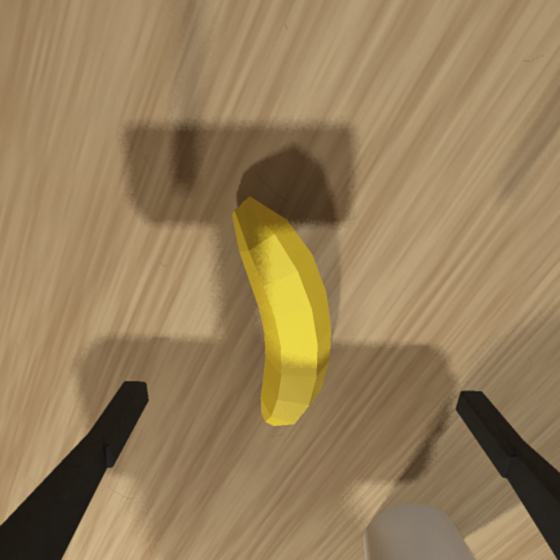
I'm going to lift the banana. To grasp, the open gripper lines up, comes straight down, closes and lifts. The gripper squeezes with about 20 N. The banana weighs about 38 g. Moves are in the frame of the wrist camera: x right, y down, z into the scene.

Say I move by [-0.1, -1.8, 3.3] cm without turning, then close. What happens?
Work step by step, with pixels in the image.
Open fingertips: [177, 324] and [414, 331]
Their height above the table: 0.6 cm
Way in: clear.
The fingers overlap it by 1.8 cm from their tips.
Width at the pads: 2.7 cm
Once gripped, the pads press on it about 5° from head-on.
Weight: about 38 g
Center of mass: [288, 329], 0.1 cm horizontally from the middle of where it's gripped
The pads can hold that.
Answer: It's held firmly, and lifts cleanly.

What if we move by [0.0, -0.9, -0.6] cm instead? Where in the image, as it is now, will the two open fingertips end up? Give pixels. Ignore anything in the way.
[140, 368] and [468, 378]

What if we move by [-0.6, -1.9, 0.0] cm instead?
[128, 333] and [437, 342]

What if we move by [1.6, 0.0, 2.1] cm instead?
[210, 374] and [469, 381]

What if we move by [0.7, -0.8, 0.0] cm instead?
[170, 367] and [479, 376]
